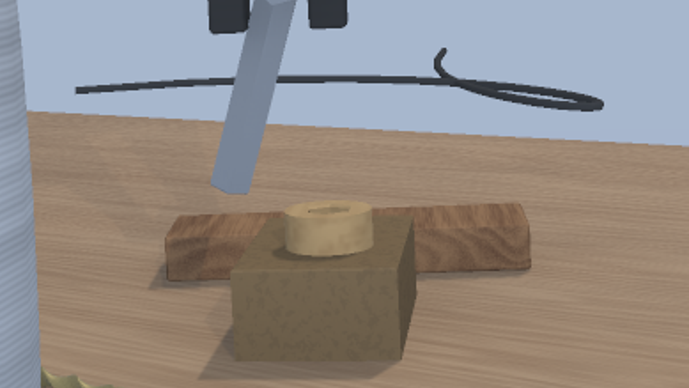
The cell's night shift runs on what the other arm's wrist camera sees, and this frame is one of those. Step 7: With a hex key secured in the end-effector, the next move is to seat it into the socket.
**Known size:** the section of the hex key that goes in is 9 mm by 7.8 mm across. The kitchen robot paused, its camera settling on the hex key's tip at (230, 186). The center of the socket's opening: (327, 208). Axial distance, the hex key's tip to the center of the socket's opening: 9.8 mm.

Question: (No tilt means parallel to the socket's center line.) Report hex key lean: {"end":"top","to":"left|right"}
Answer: {"end":"top","to":"right"}

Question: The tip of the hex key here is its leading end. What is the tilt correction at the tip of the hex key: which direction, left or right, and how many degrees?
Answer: Right, 16°

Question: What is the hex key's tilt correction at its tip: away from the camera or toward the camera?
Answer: The tip needs 13° toward the camera.

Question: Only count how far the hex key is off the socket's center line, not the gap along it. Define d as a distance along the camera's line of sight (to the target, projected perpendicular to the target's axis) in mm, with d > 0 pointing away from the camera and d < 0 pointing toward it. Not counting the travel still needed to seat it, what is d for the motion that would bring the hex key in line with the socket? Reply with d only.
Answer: 21
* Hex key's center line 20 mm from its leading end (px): (252, 94)
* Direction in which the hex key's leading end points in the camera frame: [-0.22, 0.92, 0.34]
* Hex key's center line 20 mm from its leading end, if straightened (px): (224, 86)
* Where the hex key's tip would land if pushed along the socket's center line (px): (232, 234)
